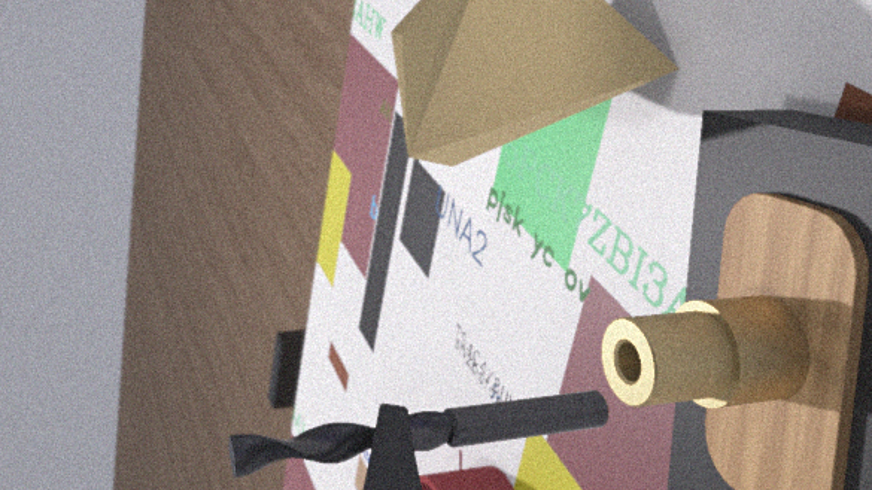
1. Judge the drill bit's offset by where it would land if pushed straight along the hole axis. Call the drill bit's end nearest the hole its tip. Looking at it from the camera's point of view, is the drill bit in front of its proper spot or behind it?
front
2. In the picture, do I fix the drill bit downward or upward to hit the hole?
Fix it upward in the picture.
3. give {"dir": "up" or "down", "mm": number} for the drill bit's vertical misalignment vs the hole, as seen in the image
{"dir": "down", "mm": 7.8}
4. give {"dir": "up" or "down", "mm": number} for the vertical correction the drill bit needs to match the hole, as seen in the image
{"dir": "up", "mm": 7.8}
